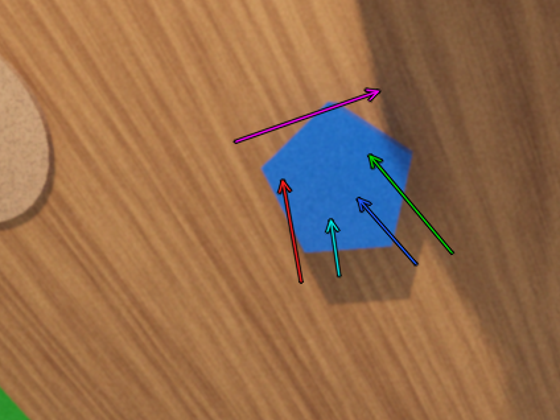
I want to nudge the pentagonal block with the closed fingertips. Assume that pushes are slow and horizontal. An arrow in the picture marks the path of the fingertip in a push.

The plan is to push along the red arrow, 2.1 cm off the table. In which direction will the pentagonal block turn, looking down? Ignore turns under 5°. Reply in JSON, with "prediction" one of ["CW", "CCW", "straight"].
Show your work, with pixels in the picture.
The push goes from [301, 281] to [282, 181].
In the picture, it goes mostly up.
The center of mass is at [343, 183].
The push's line passes left of the center of mass.
Pushing up, left of the center of mass, turns it clockwise.
Answer: {"prediction": "CW"}
